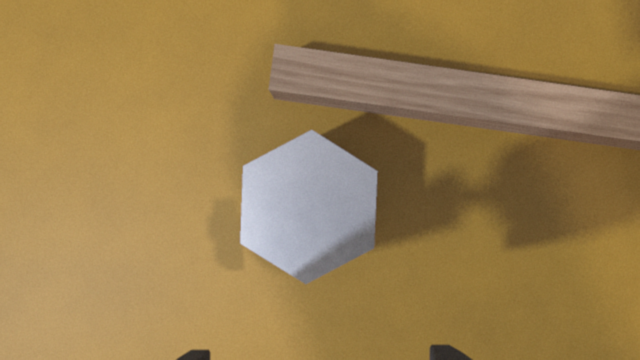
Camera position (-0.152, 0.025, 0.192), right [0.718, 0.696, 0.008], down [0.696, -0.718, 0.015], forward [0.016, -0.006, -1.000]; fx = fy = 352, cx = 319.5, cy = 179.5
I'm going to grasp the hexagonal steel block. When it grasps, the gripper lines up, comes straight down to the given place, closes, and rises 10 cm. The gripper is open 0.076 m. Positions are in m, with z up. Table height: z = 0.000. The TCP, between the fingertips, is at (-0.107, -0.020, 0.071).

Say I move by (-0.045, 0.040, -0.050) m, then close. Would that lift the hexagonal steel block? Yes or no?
Yes
